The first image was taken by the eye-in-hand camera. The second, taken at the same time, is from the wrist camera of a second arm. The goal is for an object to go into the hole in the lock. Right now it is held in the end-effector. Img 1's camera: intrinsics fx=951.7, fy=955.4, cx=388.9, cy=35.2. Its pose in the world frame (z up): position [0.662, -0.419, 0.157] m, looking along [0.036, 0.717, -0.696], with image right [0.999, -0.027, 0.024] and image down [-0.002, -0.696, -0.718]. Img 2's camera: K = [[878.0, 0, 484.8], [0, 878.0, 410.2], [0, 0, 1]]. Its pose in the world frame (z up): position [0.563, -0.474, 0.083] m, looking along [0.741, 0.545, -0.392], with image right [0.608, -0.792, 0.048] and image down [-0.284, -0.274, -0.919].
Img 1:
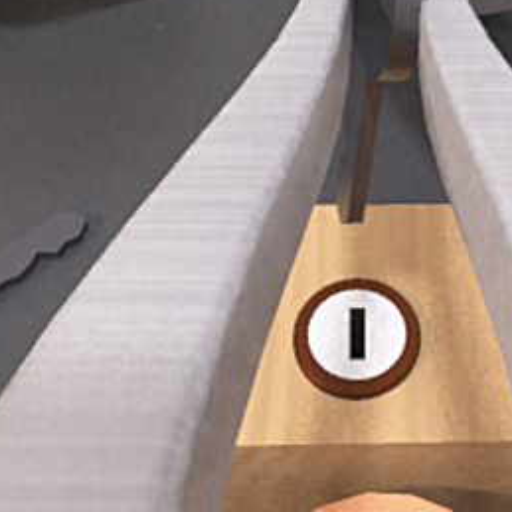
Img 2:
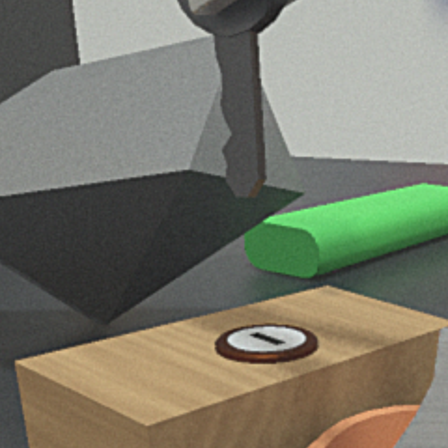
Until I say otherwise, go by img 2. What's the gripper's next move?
Swing the object's rear end 10 deg toward the camera, pivoting on its tip. Roll it 10 deg clockwise, as seen from its rear end. Shift the object 2.4 mm right and 0.9 mm toward the camera. Then push it straight in.
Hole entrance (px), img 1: [357, 333]
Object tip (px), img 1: [346, 216]
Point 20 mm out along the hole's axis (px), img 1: [357, 255]
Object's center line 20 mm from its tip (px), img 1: [363, 95]
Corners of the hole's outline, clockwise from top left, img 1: [348, 307], [365, 307], [365, 359], [348, 360]
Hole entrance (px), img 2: [267, 338]
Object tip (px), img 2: [245, 197]
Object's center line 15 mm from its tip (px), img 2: [240, 106]
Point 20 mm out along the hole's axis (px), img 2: [261, 230]
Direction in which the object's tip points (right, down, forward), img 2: [0.00, 0.97, 0.24]
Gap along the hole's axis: 25.7 mm
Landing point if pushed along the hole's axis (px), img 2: [253, 337]
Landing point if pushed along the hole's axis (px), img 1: [348, 319]
